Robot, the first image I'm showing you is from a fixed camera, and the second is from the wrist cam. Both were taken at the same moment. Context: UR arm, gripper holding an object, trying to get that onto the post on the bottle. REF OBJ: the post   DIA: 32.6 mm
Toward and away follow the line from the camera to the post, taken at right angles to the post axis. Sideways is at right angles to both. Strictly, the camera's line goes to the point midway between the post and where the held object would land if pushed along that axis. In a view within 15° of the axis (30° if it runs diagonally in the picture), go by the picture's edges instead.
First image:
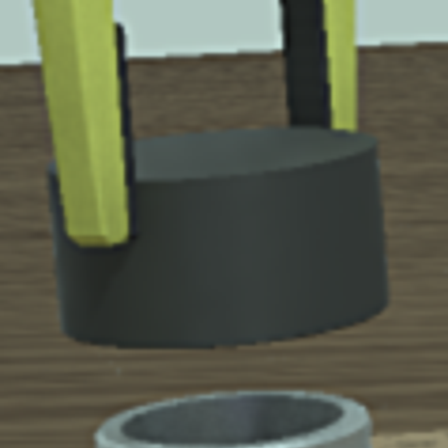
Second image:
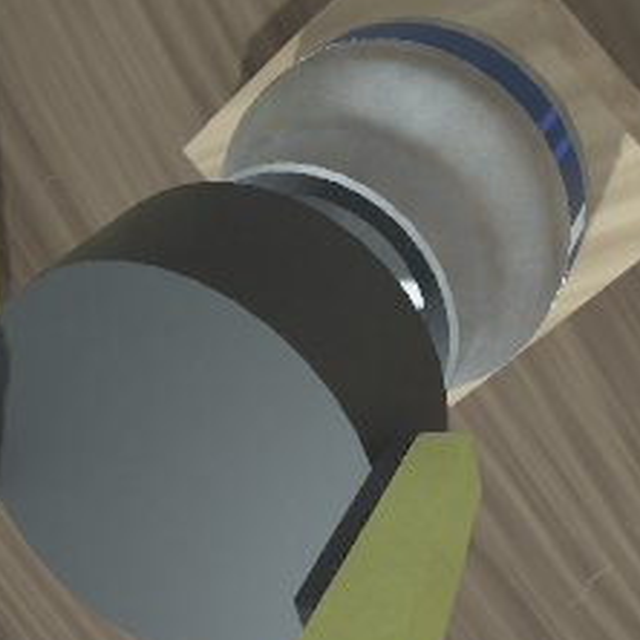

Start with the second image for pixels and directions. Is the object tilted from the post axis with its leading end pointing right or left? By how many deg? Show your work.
Leading end at [254, 376]
10 mm back along its center line: [210, 427]
If it were straight, that would be at [210, 428]
The difference has a component of 0.7 px left
At about 11.39 px/mm, that's 0.7 / 11.39 = 0.1 mm
Its tail end leans asin(0.1 / 10) = 1° that way, so its leading end points right
Answer: right, 1°
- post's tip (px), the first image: [232, 420]
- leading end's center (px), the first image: [225, 315]
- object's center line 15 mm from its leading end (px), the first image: [214, 189]
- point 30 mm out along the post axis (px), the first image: [212, 167]
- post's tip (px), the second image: [306, 316]
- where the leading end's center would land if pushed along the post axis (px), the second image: [302, 321]
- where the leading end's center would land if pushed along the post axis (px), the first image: [233, 421]
